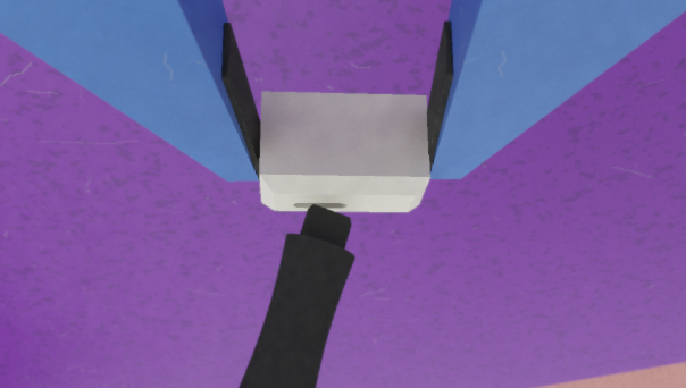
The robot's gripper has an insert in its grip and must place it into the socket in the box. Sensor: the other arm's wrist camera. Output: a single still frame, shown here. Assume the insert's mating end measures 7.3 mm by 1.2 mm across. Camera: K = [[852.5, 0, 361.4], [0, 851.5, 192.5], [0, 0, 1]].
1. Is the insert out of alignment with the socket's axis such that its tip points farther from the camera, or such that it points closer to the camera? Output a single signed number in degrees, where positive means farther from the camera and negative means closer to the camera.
0.0
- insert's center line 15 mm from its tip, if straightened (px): (331, 306)
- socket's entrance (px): (320, 205)

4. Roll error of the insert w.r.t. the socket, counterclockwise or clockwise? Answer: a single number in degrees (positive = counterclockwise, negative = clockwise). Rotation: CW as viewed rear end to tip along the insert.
-13.0

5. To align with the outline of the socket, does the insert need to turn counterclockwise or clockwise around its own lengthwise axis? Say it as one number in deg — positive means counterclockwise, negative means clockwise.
13.0
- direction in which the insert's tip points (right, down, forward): [0.26, -0.90, 0.36]

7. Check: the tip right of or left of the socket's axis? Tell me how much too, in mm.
1.7 mm right

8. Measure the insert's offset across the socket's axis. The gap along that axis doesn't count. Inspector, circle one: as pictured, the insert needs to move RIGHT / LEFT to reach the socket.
Left
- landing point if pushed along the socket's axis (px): (331, 205)
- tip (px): (331, 211)
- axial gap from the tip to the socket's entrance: 1.0 mm

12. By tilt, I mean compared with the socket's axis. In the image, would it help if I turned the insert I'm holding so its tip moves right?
No

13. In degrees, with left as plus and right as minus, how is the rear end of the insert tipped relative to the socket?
+15.8°

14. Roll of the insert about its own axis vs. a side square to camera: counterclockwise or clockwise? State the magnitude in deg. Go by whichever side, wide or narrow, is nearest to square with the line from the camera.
10.0 degrees clockwise
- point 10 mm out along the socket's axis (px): (320, 267)
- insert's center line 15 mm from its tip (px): (304, 302)
